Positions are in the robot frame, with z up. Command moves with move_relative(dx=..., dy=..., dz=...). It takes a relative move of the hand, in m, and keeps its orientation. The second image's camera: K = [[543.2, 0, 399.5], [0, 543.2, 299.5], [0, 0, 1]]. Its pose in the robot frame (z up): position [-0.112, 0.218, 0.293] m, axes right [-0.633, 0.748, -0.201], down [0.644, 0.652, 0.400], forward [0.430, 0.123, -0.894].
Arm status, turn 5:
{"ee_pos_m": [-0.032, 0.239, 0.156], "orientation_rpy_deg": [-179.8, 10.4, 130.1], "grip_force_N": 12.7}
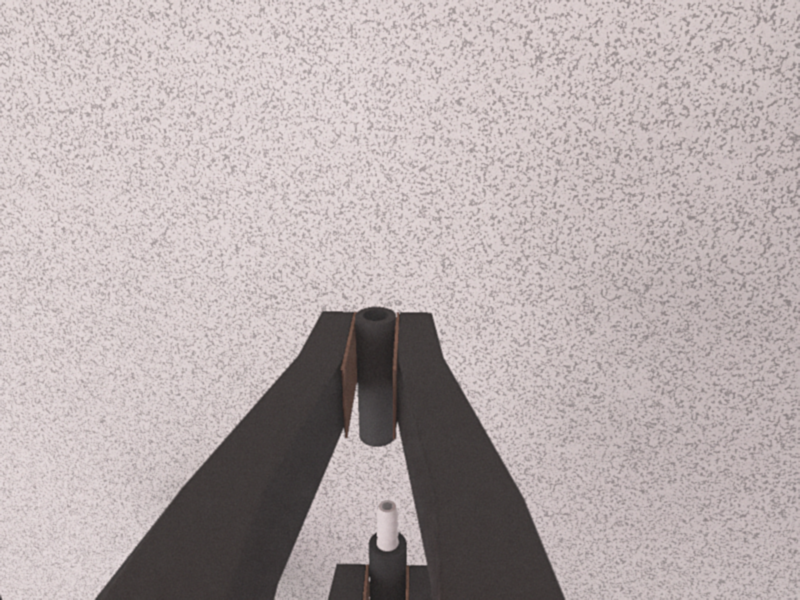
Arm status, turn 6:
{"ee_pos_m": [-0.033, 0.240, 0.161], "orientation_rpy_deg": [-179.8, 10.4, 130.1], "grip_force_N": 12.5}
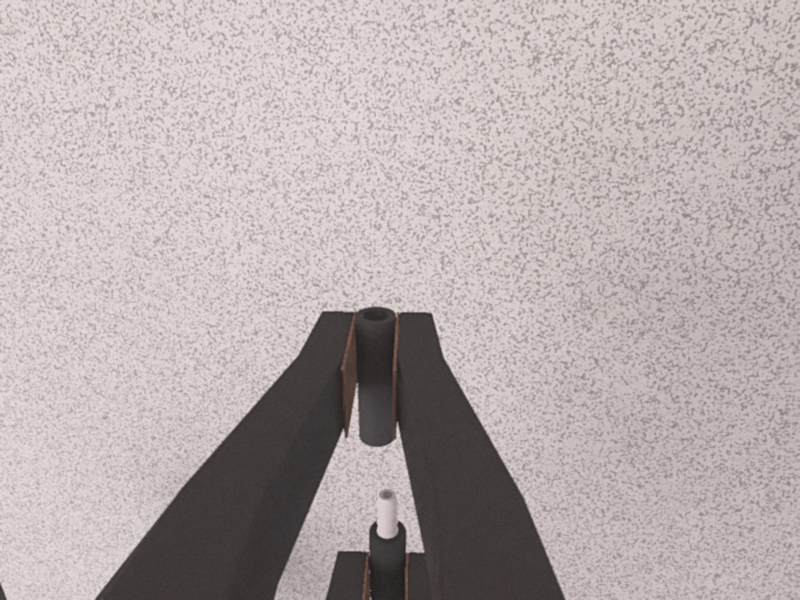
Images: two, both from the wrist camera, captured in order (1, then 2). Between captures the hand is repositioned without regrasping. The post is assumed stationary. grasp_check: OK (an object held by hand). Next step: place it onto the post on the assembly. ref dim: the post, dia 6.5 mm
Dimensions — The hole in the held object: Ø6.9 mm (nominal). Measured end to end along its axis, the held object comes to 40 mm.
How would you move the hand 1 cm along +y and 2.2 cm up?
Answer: move_relative(dx=0.000, dy=0.010, dz=0.022)
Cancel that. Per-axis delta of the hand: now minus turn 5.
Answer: [-0.001, 0.001, 0.005]
